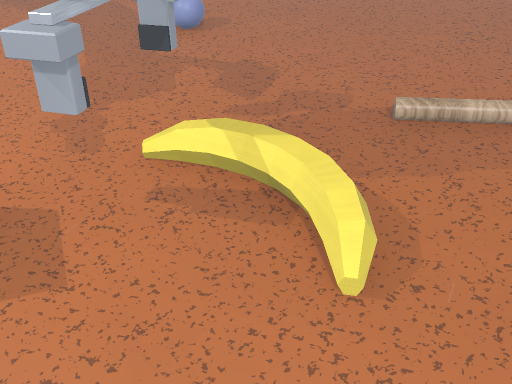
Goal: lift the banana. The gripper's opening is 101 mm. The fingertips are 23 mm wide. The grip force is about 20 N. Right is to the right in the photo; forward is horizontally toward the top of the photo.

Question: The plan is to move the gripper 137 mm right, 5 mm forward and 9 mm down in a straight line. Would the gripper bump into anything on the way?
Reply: No.
